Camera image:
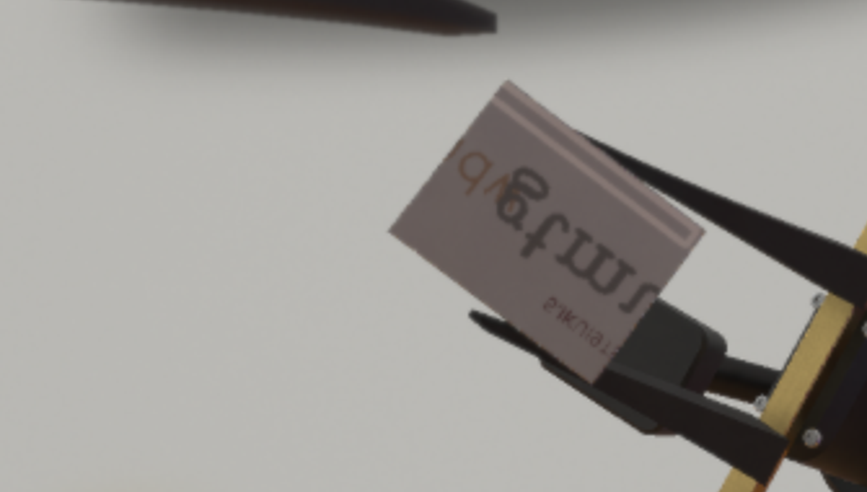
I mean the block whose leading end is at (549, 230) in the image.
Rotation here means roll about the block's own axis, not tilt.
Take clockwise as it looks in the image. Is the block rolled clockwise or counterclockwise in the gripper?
Clockwise
